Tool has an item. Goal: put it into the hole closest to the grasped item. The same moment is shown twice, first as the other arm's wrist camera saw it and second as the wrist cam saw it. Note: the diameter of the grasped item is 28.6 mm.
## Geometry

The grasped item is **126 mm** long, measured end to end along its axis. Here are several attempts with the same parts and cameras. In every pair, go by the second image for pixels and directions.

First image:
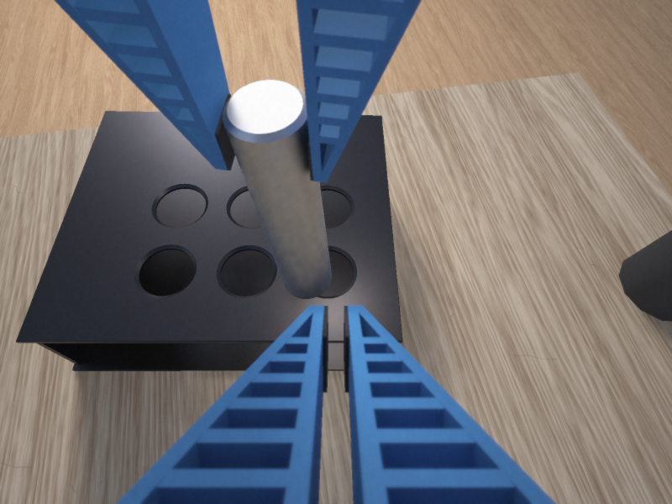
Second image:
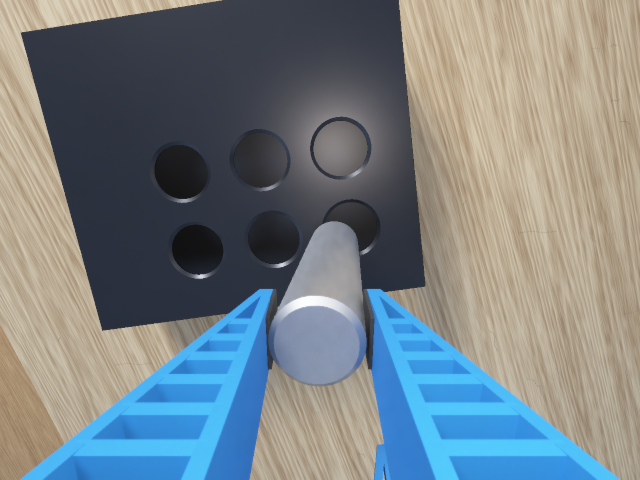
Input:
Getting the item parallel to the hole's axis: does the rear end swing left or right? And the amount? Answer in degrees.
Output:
Right, 4°
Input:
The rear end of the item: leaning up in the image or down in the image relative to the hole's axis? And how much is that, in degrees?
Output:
Down, 1°
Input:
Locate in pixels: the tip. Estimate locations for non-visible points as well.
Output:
[334, 244]
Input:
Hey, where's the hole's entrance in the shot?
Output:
[351, 228]
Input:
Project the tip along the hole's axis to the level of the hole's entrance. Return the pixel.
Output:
[334, 242]
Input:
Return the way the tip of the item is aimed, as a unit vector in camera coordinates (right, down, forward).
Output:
[0.08, -0.22, 0.97]

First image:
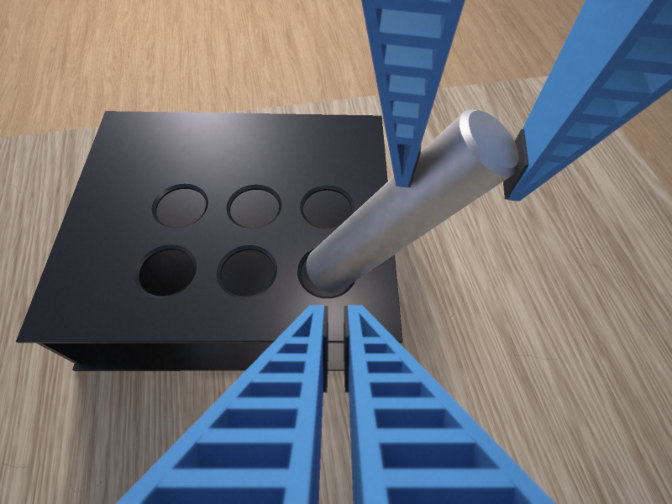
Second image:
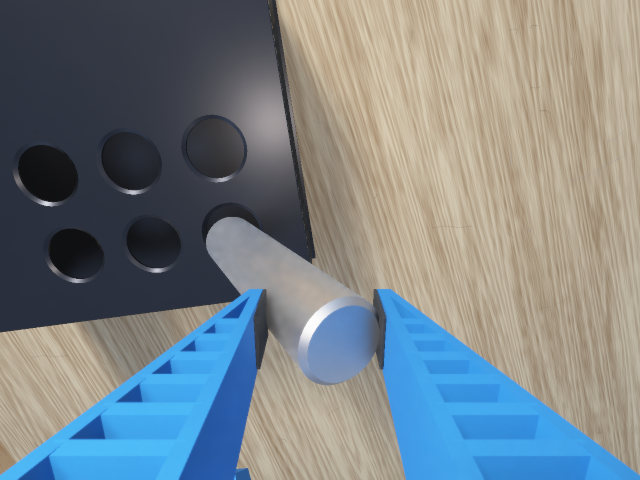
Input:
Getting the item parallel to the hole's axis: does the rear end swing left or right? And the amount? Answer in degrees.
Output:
Left, 28°
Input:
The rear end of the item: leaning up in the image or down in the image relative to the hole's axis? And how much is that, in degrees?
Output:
Up, 1°
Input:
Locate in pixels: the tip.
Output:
[230, 240]
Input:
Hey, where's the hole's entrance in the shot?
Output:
[232, 232]
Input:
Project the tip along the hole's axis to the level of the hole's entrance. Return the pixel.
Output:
[232, 237]
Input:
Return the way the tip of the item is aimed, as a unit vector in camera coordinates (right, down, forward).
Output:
[-0.46, -0.24, 0.85]

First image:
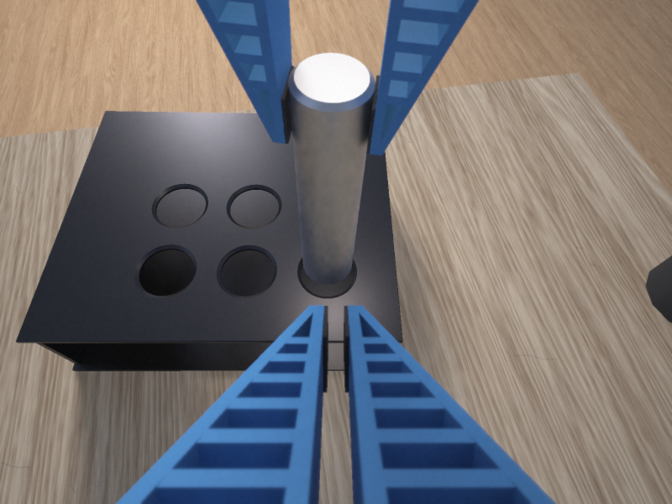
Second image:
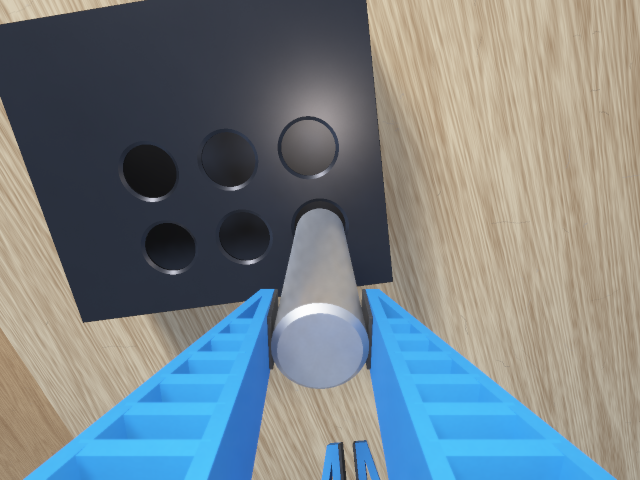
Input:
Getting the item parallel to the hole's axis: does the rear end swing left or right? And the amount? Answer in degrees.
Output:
0°
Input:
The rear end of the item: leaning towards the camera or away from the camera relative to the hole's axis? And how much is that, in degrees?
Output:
0°
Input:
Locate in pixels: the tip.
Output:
[320, 231]
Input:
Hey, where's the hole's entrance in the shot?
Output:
[320, 227]
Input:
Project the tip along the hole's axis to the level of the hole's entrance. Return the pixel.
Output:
[320, 227]
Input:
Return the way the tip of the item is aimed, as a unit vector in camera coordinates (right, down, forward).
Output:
[0.00, -0.29, 0.96]
